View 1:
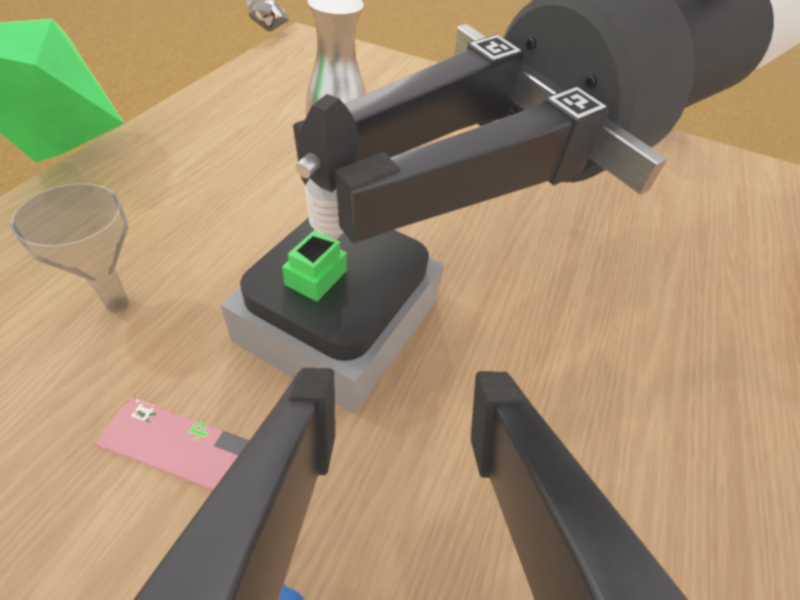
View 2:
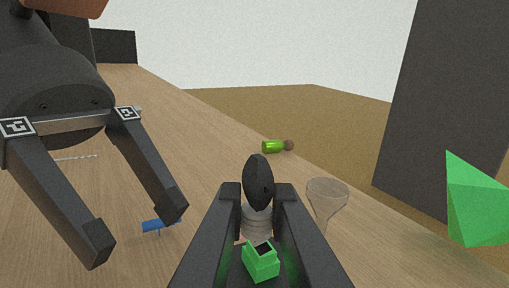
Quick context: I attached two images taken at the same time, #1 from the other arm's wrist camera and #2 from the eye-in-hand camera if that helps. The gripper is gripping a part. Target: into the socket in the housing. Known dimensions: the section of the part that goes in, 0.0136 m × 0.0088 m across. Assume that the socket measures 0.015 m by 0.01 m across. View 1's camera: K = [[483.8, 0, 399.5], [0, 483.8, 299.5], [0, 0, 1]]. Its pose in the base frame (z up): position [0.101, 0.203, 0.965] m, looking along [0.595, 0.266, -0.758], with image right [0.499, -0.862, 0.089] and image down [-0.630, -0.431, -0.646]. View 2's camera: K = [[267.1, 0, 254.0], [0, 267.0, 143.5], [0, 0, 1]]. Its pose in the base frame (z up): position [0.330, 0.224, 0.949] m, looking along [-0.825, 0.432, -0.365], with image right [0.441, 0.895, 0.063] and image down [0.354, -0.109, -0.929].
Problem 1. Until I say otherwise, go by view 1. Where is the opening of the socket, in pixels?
(314, 247)
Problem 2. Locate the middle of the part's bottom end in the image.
(335, 226)
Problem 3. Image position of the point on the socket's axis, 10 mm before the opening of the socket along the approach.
(313, 229)
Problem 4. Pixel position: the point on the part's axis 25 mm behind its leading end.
(331, 175)
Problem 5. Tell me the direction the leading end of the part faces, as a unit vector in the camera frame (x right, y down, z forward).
[-0.05, 0.59, 0.80]
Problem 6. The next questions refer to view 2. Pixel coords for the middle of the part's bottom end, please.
(255, 238)
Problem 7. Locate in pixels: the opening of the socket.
(261, 245)
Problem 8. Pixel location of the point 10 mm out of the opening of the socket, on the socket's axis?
(262, 233)
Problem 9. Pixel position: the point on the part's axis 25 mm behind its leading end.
(256, 201)
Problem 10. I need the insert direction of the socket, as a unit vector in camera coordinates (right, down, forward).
[-0.06, 0.93, 0.36]
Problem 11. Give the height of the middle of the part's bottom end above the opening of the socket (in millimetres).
11.9
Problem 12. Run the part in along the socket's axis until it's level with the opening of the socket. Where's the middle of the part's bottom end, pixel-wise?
(254, 254)
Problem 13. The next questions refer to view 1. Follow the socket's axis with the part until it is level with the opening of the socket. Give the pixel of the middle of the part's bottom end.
(336, 248)
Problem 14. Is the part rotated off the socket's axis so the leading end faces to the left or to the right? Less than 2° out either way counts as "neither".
Right
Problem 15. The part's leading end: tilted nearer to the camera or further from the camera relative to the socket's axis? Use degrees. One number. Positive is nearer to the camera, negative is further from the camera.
-3.7
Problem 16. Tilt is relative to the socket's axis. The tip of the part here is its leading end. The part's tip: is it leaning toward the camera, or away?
away
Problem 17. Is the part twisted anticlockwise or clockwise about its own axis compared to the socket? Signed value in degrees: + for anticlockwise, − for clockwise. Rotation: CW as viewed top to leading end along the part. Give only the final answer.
1.3
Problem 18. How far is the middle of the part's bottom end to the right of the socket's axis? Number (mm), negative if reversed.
8.7
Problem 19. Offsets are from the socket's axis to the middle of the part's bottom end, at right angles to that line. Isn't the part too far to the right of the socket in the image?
Yes
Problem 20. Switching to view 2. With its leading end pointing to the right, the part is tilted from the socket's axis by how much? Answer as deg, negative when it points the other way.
2.4
